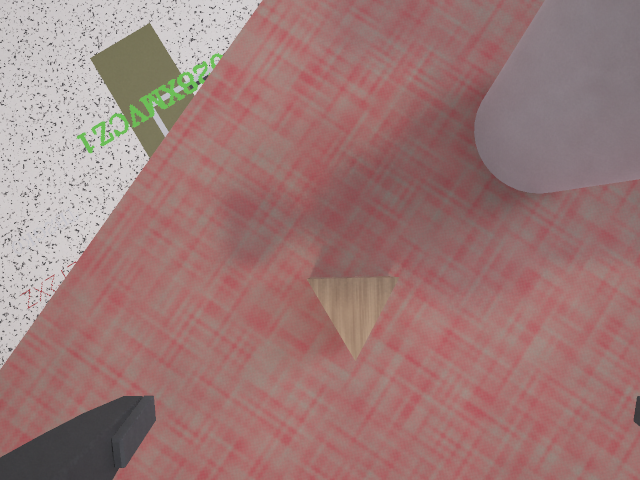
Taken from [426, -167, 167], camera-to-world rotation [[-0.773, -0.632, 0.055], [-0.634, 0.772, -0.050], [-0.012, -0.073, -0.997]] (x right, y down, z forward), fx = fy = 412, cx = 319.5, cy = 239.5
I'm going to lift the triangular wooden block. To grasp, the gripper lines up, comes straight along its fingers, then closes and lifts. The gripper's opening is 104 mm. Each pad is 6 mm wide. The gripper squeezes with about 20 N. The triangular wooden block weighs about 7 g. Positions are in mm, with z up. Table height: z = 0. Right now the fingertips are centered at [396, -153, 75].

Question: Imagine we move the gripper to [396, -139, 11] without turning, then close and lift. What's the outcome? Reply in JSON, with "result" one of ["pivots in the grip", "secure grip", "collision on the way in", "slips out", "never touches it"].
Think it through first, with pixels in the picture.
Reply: Open fingertips: [202, 380] and [483, 380]
Their height above the table: 11 mm
Way in: clear.
Between the pads: nothing. They close 8 mm to the side of it.
Answer: {"result": "never touches it"}
